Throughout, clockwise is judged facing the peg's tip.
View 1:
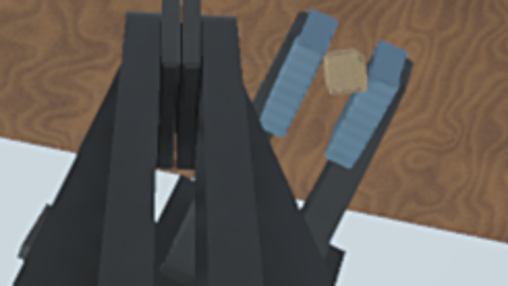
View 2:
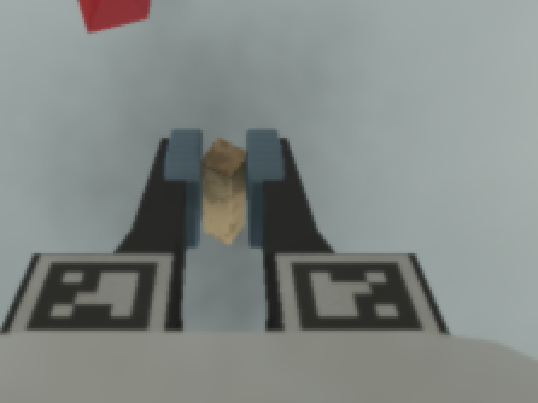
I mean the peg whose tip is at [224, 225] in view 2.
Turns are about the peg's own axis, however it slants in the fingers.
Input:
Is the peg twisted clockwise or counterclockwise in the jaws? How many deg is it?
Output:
counterclockwise, 31.5°
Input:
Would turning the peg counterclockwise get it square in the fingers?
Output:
no
